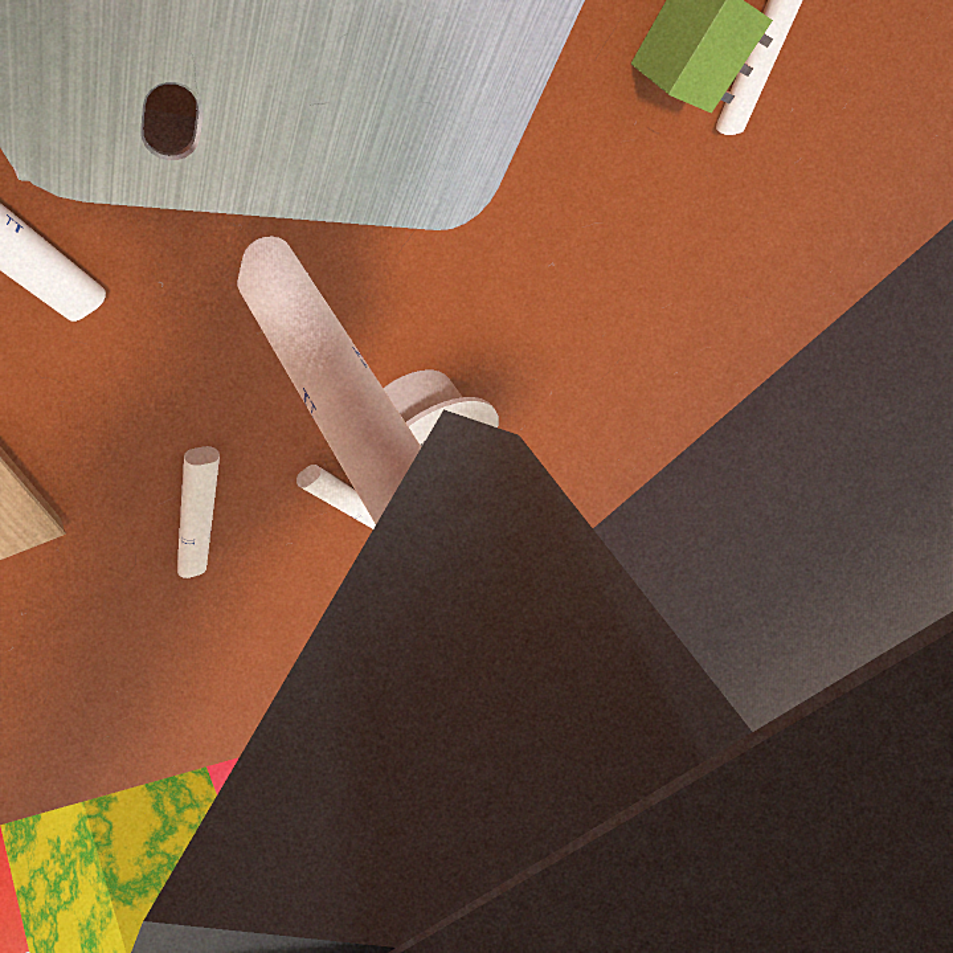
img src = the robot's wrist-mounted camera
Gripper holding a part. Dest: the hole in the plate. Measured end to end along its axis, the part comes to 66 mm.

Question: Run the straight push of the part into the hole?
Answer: Yes. It's lined up and straight, so slide it straight in.
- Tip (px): (264, 269)
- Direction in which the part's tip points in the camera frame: [-0.51, -0.75, 0.42]
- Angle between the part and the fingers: 35°
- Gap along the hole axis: 39.4 mm
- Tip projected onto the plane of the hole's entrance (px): (172, 121)
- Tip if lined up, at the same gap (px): (264, 271)
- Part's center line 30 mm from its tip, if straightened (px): (359, 422)
